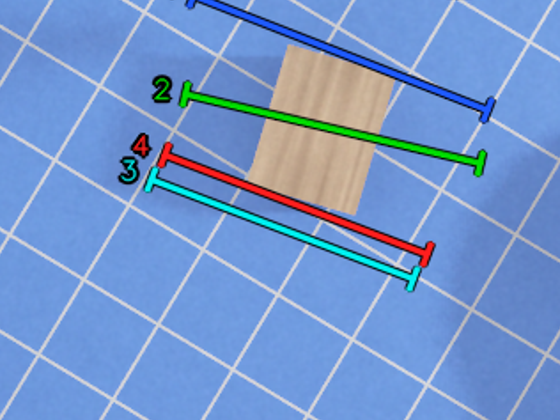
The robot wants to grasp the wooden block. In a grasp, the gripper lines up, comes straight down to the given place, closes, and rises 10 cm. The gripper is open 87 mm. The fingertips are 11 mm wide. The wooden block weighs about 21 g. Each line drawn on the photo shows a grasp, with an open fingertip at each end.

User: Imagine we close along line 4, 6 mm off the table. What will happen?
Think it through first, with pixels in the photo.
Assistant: Open fingertips: [164, 155] and [427, 254]
Way in: clear.
The fingers overlap it by 20 mm from their tips.
They meet a corner or a slope.
That's too steep for friction to hold.
Answer: It slips out as the fingers close.
